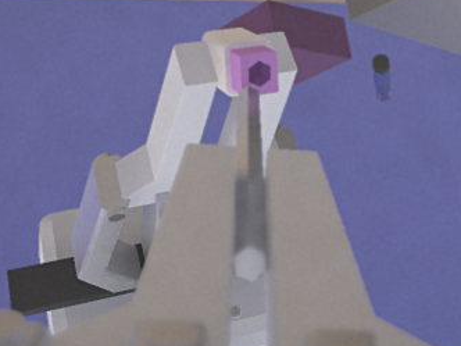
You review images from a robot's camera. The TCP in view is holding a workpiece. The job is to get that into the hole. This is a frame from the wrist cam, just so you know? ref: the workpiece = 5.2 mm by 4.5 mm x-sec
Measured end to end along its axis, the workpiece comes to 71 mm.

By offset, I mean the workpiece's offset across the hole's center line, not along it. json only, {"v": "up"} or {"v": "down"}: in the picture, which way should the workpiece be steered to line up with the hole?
{"v": "up"}

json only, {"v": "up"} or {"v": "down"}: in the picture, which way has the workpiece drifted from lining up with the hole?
{"v": "down"}

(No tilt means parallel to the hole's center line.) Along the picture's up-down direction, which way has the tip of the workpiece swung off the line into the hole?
Upward

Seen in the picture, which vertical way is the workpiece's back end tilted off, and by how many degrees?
Down, 2.9°

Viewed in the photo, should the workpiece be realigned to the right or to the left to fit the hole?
Right

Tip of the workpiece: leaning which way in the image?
Right

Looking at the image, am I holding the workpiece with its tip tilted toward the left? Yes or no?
No

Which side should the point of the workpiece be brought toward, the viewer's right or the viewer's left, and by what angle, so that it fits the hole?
The viewer's left, 19.4°
